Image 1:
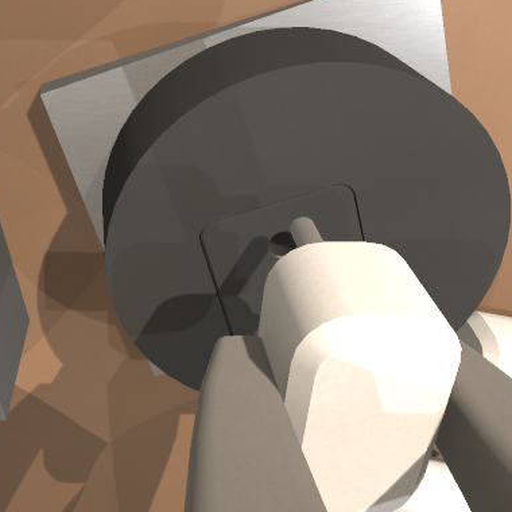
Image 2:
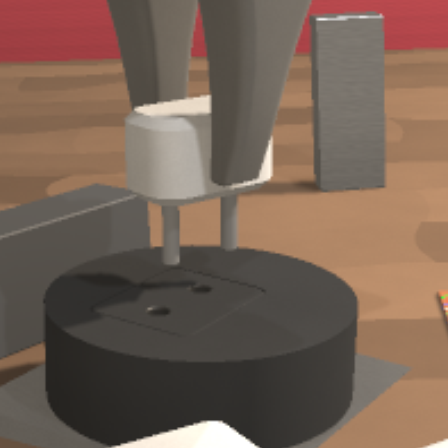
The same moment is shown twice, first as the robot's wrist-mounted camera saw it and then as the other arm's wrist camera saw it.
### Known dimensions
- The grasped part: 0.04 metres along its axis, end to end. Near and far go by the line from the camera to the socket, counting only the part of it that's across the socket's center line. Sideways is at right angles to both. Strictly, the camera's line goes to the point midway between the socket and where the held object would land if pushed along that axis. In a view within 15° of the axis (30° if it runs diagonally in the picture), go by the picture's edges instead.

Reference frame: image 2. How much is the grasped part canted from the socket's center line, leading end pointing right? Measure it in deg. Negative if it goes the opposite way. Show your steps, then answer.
Leading end at (200, 256)
30 mm back along its center line: (199, 145)
If it were straight, that would be at (202, 146)
The difference has a component of 3.0 px left
At about 3.93 px/mm, that's 3.0 / 3.93 = 0.8 mm
Its rear end leans asin(0.8 / 30) = 2° that way, so its leading end points right
Final answer: +2

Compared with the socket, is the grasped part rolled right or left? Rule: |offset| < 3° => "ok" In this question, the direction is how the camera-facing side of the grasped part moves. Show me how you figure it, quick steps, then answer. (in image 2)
Across its leading end, its midline runs from (164, 265) to (235, 247)
Matched to the socket, that would run from (175, 268) to (224, 244)
So it's rolled about 19° left
Final answer: Left

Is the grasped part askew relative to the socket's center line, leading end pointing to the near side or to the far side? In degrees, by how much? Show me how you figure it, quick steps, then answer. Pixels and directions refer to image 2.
If it were straight, the grasped part would be seen about 70° from end-on
It's seen about 71° from end-on
Its rear end leans 71 - 70 = 1° to the far side, so its leading end points to the near side
Final answer: 1° to the near side

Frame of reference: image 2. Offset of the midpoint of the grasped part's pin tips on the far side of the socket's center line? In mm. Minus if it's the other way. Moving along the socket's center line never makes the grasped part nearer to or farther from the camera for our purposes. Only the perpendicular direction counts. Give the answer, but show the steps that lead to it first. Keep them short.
Image 2: leading end at (200, 256), socket at (179, 299)
Image 1: leading end at (294, 269), socket at (293, 281)
Let g be the gap along the axis, d the offset away from image 2's camera, and s the offset to the right in image 2
s ≈ 5.3 mm
In image 2 it looks 11.5 mm out along the axis: 0.93 g + 0.37 d = 11.5
In image 1 it looks -2.1 mm out along the axis: 0.62 g - 0.71 d - 0.34 s = -2.1
Solving: g = 9.1 mm, d = 8.3 mm
Final answer: +8.3

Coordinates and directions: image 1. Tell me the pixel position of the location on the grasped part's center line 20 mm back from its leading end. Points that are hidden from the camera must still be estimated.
(324, 338)

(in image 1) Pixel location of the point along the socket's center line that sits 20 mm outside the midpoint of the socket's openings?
(323, 345)

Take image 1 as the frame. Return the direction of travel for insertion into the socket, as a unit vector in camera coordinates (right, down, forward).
[-0.01, -0.45, 0.89]

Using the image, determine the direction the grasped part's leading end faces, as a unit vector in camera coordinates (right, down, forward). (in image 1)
[0.01, -0.46, 0.89]

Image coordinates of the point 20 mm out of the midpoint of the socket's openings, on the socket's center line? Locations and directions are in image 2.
(180, 226)

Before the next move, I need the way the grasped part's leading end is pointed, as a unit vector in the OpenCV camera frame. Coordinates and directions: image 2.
[-0.01, 0.95, 0.31]

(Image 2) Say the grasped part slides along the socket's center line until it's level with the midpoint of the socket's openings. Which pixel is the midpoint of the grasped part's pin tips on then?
(200, 288)

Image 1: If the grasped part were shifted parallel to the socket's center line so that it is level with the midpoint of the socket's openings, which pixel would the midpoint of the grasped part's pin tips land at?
(282, 244)

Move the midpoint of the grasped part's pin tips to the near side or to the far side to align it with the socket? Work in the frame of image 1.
Far side

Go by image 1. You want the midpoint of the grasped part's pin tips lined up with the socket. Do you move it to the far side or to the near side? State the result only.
Far side
